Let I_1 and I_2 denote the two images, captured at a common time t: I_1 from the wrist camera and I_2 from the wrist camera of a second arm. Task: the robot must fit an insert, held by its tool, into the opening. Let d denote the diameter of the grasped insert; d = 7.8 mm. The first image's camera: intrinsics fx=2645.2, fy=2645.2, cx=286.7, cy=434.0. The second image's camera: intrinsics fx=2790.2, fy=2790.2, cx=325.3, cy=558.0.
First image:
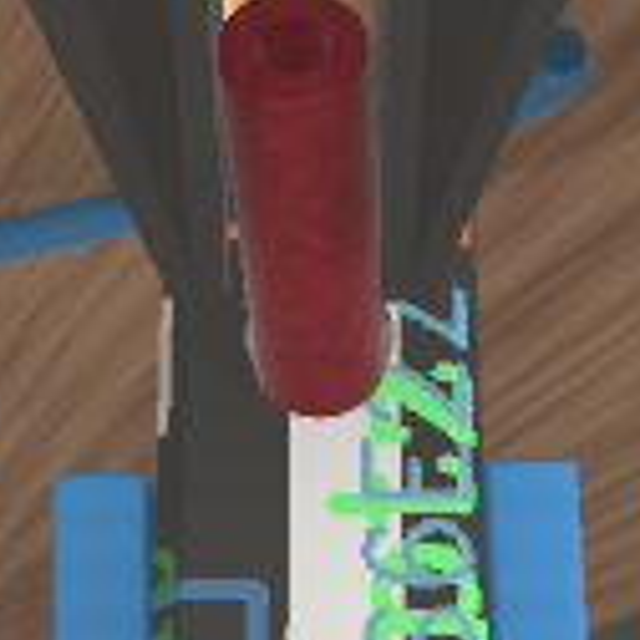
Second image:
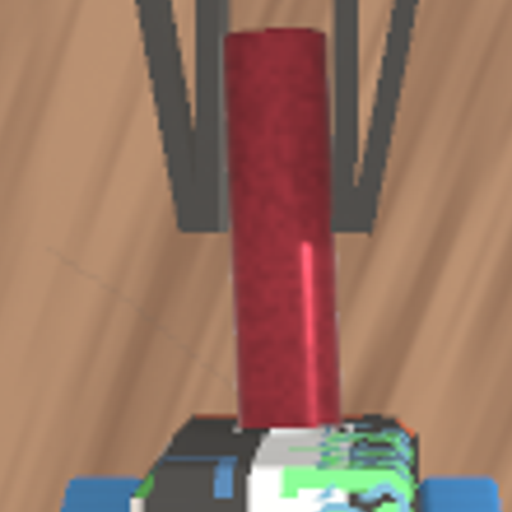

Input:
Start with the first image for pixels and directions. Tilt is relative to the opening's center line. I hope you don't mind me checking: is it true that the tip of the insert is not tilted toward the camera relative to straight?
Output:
No
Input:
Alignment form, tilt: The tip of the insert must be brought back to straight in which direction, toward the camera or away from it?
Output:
The tip must be brought back 4° away from the camera.
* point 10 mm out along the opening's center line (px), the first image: (320, 245)
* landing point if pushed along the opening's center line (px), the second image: (290, 432)
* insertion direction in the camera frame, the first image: [0.01, 0.47, 0.88]
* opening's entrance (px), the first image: (320, 335)
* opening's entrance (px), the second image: (291, 429)
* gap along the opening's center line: 0 mm
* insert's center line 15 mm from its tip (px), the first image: (306, 208)
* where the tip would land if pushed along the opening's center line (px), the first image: (320, 366)
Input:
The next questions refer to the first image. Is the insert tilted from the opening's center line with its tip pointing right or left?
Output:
right
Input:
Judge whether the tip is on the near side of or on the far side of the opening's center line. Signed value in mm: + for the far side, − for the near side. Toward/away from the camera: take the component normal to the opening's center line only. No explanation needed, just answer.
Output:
-2
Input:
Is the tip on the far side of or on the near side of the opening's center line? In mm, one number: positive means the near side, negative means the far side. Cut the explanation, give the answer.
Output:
2
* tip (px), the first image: (320, 362)
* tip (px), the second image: (290, 426)
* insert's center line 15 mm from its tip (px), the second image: (281, 221)
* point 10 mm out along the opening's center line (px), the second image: (292, 294)
